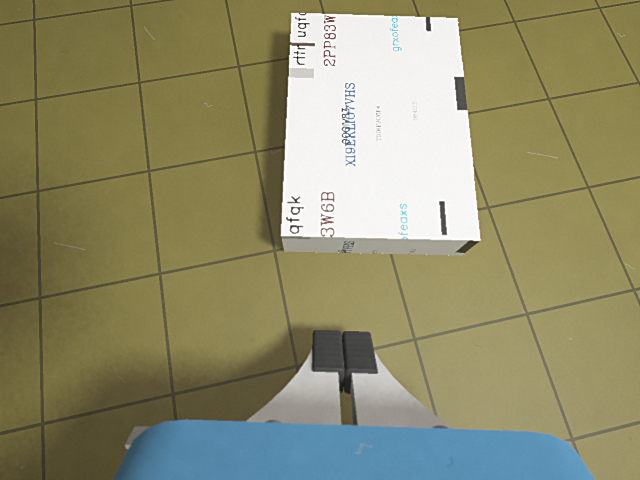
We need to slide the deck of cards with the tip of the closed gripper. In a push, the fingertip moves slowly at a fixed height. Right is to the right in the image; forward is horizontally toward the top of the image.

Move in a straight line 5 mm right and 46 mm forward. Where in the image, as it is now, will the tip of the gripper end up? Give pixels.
(353, 213)

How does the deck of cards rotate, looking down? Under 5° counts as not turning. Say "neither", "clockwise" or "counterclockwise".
neither

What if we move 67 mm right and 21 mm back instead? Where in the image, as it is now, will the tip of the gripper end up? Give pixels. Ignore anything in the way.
(553, 409)

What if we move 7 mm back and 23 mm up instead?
(347, 363)
